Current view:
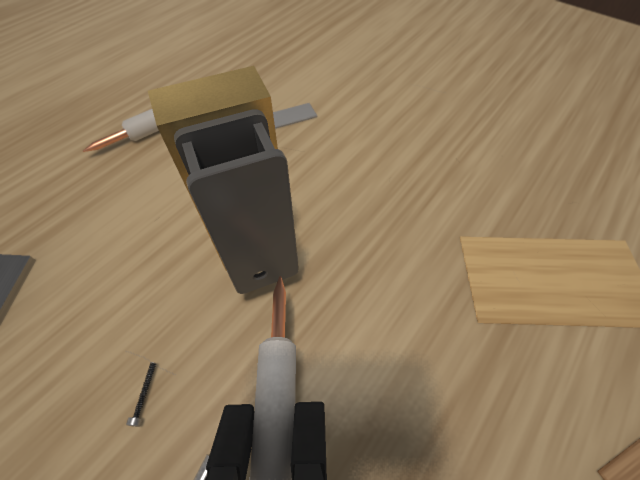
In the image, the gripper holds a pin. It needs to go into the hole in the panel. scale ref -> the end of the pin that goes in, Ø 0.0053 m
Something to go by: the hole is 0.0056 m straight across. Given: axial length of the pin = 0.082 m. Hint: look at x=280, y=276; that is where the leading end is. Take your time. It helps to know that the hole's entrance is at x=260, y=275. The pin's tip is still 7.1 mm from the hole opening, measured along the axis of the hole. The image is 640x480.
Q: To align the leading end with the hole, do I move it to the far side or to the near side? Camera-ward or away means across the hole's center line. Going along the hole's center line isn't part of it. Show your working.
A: Leading end at x=280, y=276, hole at x=260, y=275
Gap along the axis ≈ 7.1 mm
Pushed straight in, it lands at x=274, y=262
Its miss has a component of 6.6 px to the near side
Scale that way ≈ 1.09 px/mm
Offset = 6.6 / 1.09 = 6.1 mm
=> far side
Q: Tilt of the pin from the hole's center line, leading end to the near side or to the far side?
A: far side
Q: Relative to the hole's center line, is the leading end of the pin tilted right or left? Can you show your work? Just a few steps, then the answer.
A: Leading end at x=280, y=276
50 mm back along its center line: x=275, y=402
If it were straight, that would be at x=326, y=392
The difference has a component of 51.2 px left
At about 2.9 px/mm, that's 51.2 / 2.9 = 17.7 mm
Its back end leans asin(17.7 / 50) = 21° that way, so its leading end points right
=> right
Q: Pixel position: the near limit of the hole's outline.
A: x=259, y=272
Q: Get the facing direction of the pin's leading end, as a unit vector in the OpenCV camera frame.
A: [-0.03, -0.81, 0.58]
